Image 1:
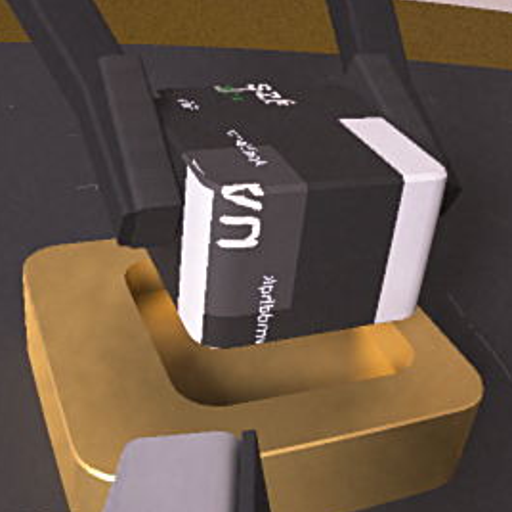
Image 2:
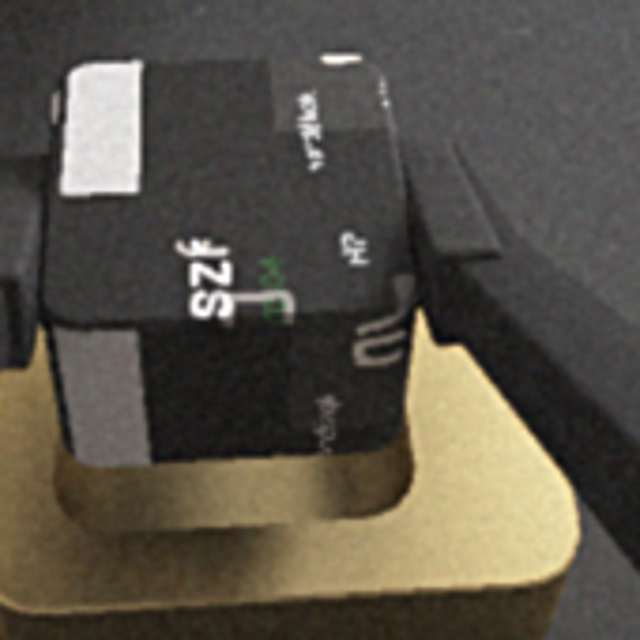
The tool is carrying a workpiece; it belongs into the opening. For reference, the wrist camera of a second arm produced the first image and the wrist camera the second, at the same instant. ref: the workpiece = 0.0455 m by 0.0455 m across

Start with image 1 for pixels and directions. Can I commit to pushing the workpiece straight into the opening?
Yes. It's lined up and straight, so guide it straight in.
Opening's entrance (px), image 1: (264, 312)
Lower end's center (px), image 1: (271, 269)
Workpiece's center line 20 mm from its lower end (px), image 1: (283, 178)
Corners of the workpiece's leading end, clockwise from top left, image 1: (136, 226), (322, 207), (420, 316), (201, 353)
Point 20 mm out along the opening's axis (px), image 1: (275, 227)
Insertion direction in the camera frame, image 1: [-0.11, 0.85, 0.52]
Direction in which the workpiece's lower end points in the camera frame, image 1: [-0.10, 0.85, 0.52]
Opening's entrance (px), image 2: (230, 368)
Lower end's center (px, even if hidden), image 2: (228, 321)
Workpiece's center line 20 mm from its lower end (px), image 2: (226, 229)
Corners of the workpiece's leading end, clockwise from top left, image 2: (81, 211), (363, 200), (401, 449), (66, 466)
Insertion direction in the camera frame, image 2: [0.00, 0.73, 0.68]
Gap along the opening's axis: 1.08 cm
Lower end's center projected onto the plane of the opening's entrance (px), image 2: (229, 365)
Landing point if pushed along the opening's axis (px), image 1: (265, 313)
